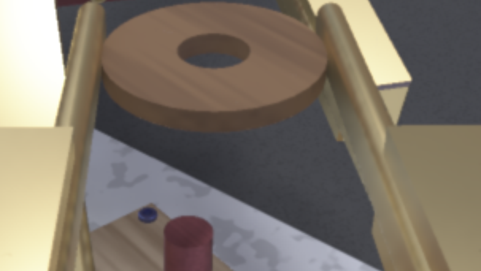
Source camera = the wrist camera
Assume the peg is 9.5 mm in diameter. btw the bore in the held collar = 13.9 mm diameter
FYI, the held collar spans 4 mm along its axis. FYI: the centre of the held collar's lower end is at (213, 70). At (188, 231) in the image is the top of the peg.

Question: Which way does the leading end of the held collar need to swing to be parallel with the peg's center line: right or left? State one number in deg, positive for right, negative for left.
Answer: -1

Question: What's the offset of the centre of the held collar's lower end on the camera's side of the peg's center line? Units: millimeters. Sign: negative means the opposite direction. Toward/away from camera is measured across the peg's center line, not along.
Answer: -14.5

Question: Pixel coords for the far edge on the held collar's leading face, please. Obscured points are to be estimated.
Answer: (213, 21)

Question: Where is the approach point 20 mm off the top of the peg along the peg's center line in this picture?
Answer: (189, 143)

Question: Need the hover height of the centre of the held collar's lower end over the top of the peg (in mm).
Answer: 26.9 mm

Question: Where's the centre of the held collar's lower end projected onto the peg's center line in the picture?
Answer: (190, 110)

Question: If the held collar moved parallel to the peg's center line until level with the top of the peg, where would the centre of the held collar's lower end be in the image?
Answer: (210, 185)
